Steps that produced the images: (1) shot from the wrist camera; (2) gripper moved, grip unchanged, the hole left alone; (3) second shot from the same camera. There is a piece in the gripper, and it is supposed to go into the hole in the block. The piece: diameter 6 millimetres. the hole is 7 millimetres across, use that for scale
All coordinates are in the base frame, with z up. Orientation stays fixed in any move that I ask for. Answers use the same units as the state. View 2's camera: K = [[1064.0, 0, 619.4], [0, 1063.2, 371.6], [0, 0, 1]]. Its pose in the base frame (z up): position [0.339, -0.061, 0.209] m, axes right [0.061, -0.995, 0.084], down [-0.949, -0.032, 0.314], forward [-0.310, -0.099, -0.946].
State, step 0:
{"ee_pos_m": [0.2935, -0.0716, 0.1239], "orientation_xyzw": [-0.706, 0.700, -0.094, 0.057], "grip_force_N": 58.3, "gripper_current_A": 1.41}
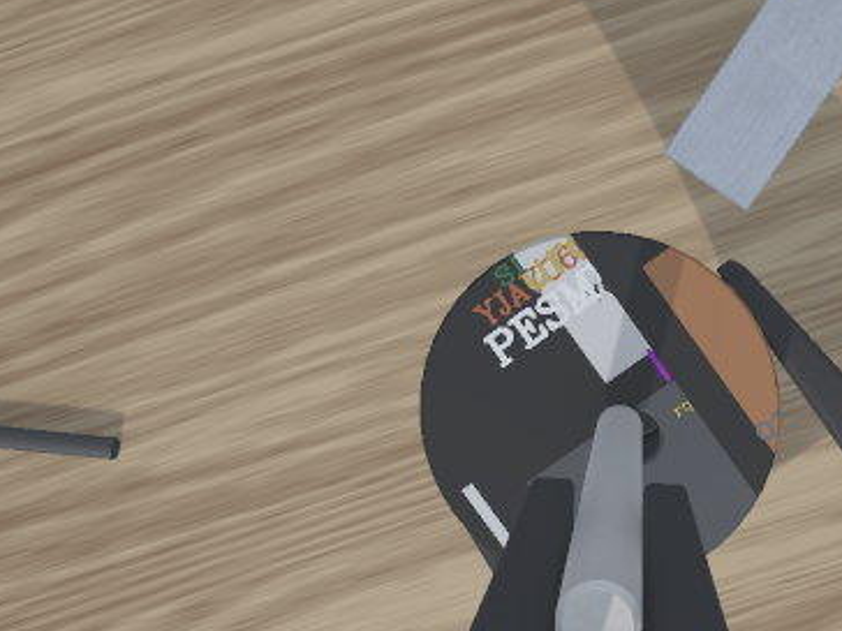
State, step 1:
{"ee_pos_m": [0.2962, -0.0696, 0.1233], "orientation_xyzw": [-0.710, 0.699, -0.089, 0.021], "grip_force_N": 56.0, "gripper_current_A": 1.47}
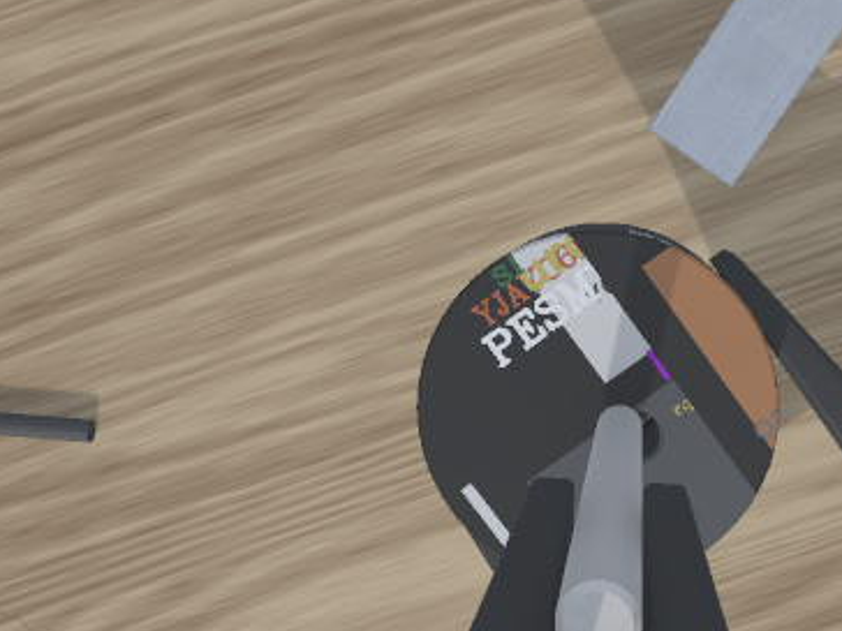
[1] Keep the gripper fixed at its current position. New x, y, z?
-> [0.2962, -0.0696, 0.1233]
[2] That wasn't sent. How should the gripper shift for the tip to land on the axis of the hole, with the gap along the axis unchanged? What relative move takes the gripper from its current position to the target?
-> [-0.0014, -0.0020, 0.0004]
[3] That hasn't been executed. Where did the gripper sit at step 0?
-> [0.2935, -0.0716, 0.1239]
